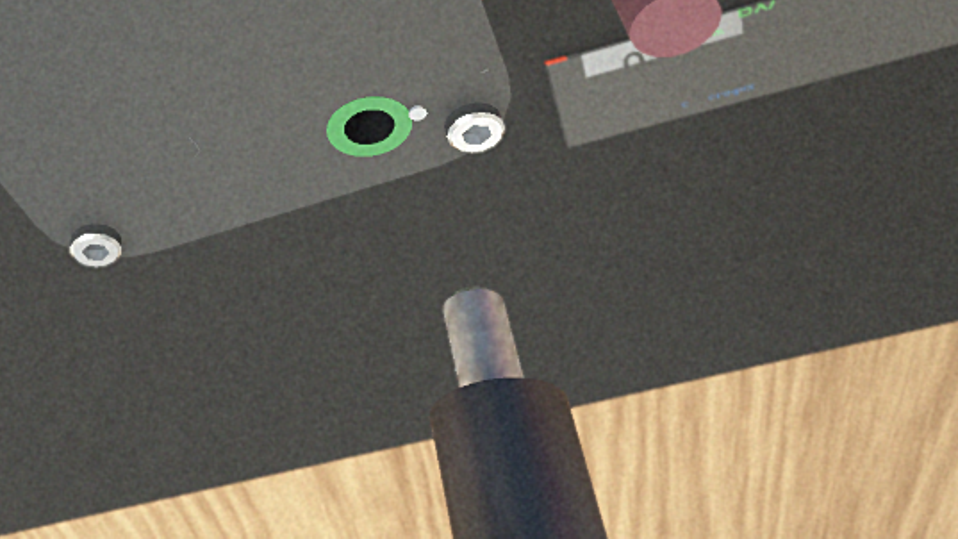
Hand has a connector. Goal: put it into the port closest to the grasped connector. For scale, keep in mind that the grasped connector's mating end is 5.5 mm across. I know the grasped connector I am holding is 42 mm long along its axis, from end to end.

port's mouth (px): (369, 127)
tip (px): (471, 297)
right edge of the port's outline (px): (394, 121)
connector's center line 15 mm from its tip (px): (509, 455)
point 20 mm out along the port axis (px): (400, 268)
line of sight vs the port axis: 47°
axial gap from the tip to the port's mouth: 28.1 mm
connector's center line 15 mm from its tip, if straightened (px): (512, 449)
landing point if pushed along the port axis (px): (413, 88)
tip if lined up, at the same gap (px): (416, 336)
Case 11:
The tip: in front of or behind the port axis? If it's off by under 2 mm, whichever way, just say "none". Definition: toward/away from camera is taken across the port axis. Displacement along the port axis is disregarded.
in front
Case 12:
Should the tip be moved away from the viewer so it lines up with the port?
yes
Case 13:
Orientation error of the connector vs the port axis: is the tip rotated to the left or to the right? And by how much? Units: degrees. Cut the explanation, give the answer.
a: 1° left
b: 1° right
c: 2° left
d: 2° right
d
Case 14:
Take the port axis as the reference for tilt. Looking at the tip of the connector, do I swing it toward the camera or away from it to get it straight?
Away
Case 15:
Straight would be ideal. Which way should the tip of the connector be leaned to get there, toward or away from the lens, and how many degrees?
Away from the lens, 4°
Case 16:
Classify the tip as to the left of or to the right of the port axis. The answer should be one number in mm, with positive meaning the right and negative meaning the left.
5.8
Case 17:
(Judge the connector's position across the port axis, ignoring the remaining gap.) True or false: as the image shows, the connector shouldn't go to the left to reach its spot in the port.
False
